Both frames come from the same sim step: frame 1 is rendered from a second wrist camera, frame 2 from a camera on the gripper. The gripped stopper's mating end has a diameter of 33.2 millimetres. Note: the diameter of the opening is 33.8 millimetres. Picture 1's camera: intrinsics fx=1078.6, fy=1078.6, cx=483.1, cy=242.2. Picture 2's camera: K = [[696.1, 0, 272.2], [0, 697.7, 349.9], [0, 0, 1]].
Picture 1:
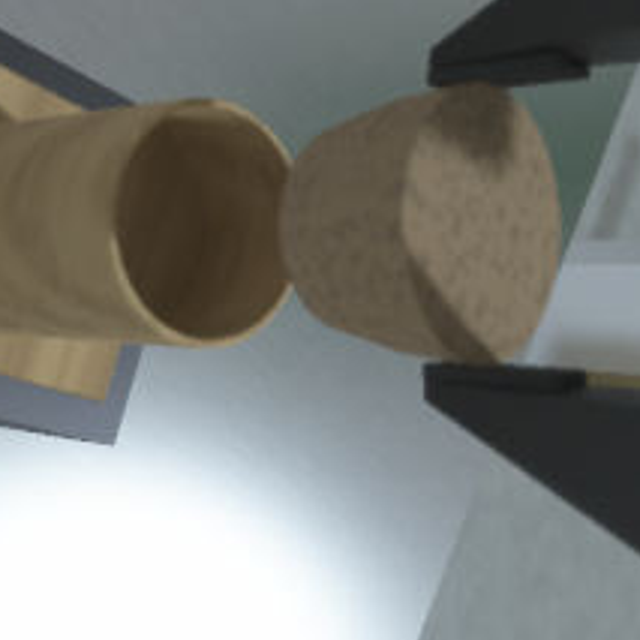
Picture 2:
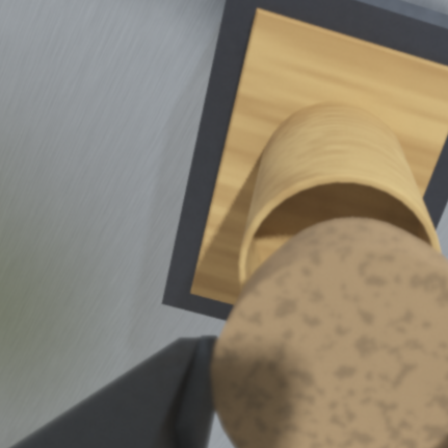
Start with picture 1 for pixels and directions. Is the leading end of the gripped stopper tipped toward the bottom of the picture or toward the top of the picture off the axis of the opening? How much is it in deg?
0°
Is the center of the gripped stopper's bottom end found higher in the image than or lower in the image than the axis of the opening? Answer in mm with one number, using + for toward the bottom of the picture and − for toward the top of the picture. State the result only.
+1.2
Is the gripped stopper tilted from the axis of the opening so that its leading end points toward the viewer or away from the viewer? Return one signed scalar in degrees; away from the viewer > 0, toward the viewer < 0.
-3
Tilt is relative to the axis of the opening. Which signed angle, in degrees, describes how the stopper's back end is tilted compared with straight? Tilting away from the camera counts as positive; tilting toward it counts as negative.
+3°
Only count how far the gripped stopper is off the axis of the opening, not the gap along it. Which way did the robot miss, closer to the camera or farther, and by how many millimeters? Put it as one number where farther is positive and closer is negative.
+4.7 mm
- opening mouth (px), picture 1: [216, 223]
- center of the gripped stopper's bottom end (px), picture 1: [353, 228]
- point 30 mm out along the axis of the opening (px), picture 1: [371, 218]
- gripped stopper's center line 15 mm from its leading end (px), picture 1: [443, 225]
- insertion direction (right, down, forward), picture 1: [-0.81, 0.01, 0.59]
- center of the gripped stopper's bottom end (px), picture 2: [350, 309]
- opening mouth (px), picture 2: [339, 275]
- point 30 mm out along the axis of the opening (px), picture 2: [345, 364]
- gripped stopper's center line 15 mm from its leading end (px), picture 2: [354, 359]
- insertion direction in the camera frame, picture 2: [0.05, -0.52, 0.86]
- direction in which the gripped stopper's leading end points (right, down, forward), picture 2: [0.06, -0.48, 0.88]
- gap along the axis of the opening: 22.3 mm
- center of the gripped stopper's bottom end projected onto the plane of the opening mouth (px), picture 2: [344, 250]
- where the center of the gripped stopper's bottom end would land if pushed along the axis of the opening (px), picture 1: [241, 230]
